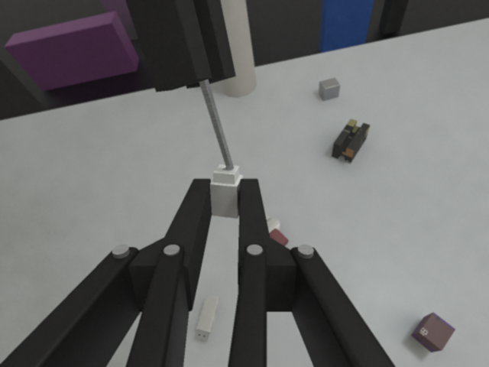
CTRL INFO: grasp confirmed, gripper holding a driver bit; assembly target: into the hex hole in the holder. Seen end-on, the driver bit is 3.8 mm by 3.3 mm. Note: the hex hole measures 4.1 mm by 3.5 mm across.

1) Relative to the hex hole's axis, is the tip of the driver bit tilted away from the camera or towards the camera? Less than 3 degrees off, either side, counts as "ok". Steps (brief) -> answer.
If it were straight, the driver bit would be seen about 66° from end-on
It's seen about 54° from end-on
Its tail end leans 66 - 54 = 12° towards the camera, so its tip points away from the camera
=> Away
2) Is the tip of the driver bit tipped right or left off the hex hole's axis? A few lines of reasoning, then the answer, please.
Tip at (230, 168)
30 mm back along its center line: (212, 111)
If it were straight, that would be at (228, 104)
The difference has a component of 15.3 px left
At about 2.41 px/mm, that's 15.3 / 2.41 = 6.3 mm
Its tail end leans asin(6.3 / 30) = 12° that way, so its tip points right
=> Right
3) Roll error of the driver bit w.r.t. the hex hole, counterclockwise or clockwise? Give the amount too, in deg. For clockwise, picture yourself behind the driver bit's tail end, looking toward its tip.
Can't tell exactly from this view: somewhere between 7 degrees clockwise and 51 degrees counterclockwise. A closer look or another angle would help.
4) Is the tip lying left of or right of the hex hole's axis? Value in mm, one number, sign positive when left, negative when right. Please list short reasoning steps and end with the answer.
Tip at (230, 168), hex hole at (226, 168)
Gap along the axis ≈ 0.7 mm
Pushed straight in, it lands at (230, 169)
Its miss has a component of 3.9 px right
Scale that way ≈ 2.09 px/mm
Offset = 3.9 / 2.09 = 1.9 mm
=> -1.9
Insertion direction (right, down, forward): [0.01, 0.89, 0.46]
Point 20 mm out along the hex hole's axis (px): (224, 127)
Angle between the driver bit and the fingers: 24 degrees
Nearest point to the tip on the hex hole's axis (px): (226, 167)
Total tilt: 18 degrees
